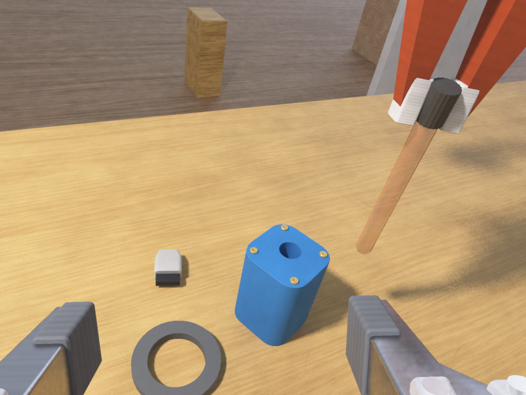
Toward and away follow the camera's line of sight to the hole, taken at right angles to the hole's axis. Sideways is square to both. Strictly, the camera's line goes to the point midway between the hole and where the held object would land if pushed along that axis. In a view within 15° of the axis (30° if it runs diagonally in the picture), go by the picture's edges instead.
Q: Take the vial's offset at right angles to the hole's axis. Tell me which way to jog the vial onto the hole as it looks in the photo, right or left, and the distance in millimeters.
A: Left, 35 millimeters
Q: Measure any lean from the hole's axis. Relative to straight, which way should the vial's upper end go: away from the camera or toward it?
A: Its upper end should go away from the camera.
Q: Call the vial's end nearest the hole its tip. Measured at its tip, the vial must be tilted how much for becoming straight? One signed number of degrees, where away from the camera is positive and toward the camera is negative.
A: -11°
